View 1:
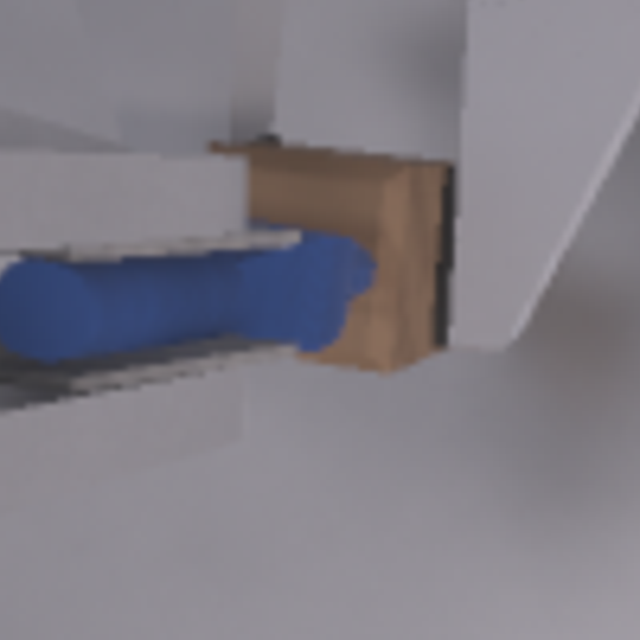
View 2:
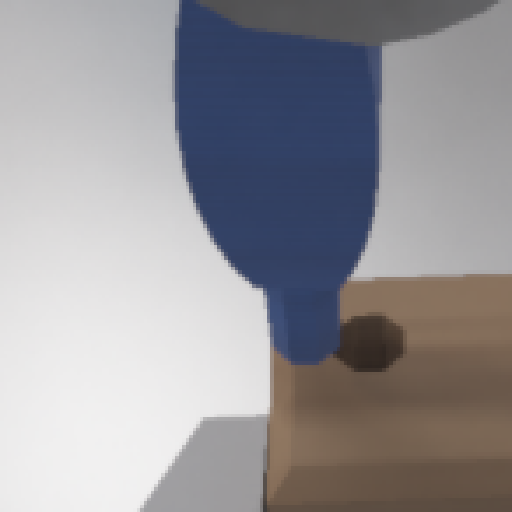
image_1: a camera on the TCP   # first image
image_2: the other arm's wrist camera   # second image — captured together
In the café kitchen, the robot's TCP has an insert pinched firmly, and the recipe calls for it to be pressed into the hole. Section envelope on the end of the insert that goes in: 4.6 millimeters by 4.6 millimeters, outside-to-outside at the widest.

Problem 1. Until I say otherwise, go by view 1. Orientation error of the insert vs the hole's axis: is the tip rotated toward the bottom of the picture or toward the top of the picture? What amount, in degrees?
Down, 1.3°

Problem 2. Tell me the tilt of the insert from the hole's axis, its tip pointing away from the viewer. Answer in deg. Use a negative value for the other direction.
-1.4

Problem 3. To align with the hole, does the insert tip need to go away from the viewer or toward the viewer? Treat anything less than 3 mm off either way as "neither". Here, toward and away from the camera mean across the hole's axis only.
Away

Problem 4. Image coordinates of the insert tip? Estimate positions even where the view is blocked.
(352, 269)

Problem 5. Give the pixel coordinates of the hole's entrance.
(317, 285)

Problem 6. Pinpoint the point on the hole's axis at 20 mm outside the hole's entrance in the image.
(241, 301)

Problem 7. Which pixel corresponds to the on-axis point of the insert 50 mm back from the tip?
(98, 302)

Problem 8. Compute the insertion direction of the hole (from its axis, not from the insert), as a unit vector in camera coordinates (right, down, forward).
[0.37, 0.02, 0.93]

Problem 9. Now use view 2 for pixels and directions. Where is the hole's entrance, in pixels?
(369, 342)

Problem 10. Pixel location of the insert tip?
(306, 340)

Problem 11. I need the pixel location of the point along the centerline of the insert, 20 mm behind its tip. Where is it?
(286, 120)

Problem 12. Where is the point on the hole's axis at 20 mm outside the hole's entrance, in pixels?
(353, 131)

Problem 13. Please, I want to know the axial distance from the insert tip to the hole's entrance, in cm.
0.3 cm

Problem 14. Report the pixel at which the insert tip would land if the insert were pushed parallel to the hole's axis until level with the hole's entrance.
(310, 369)

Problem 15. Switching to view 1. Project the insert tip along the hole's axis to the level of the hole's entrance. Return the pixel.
(362, 267)

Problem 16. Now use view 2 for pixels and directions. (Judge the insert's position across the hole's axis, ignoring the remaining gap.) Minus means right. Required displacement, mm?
-4 mm

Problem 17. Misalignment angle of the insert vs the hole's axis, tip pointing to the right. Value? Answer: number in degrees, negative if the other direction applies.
-1.7

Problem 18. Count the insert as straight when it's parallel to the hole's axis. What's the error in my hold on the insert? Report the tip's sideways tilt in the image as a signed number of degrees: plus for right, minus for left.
-1.7°
